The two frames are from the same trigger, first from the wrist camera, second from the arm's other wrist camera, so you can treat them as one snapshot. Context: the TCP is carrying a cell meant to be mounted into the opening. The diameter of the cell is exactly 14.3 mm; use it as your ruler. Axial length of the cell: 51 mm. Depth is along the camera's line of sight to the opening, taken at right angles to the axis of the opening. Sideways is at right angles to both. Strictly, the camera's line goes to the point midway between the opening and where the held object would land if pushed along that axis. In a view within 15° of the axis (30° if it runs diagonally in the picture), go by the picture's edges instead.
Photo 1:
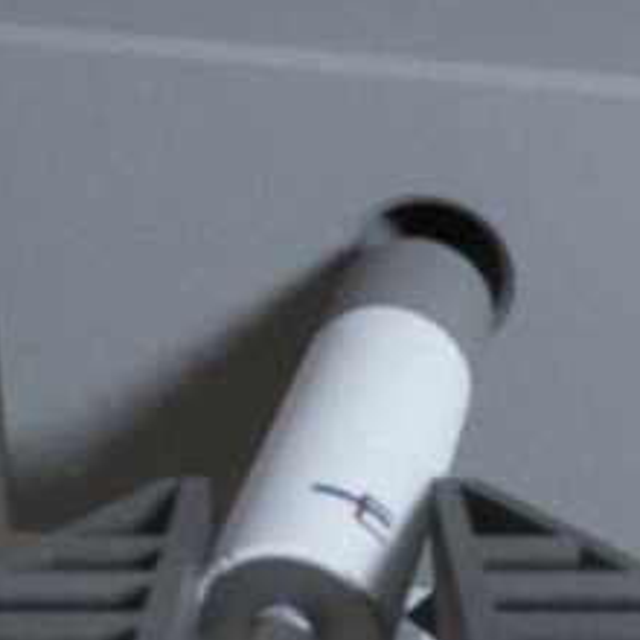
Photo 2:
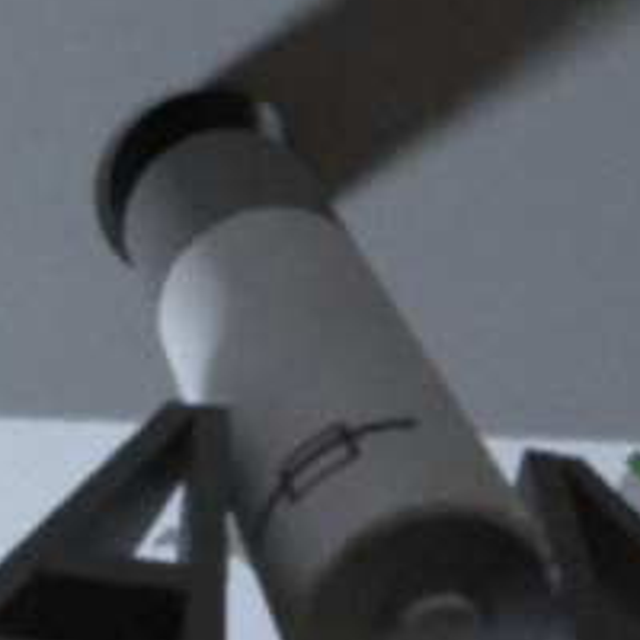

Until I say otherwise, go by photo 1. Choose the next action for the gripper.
It's lined up and straight, so slide it straight in.
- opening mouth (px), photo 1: [424, 279]
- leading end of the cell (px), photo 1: [415, 307]
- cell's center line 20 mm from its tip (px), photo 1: [373, 416]
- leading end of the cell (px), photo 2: [222, 220]
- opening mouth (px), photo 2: [208, 186]
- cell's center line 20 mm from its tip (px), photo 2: [288, 349]
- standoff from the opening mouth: 6.1 mm
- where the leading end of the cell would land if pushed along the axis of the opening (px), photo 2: [205, 187]
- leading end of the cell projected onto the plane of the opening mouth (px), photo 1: [426, 278]
